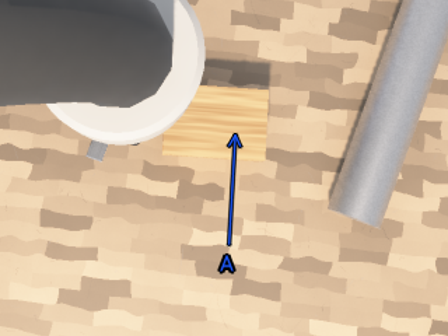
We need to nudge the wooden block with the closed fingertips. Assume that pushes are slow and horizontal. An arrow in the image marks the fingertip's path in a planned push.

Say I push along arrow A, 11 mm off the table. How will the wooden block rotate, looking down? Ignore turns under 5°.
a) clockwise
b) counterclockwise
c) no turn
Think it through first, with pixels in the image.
The push goes from (229, 244) to (235, 134).
In the image, it goes mostly up.
The center of mass is at (214, 123).
The push's line passes right of the center of mass.
Pushing up, right of the center of mass, turns it counterclockwise.
Answer: b
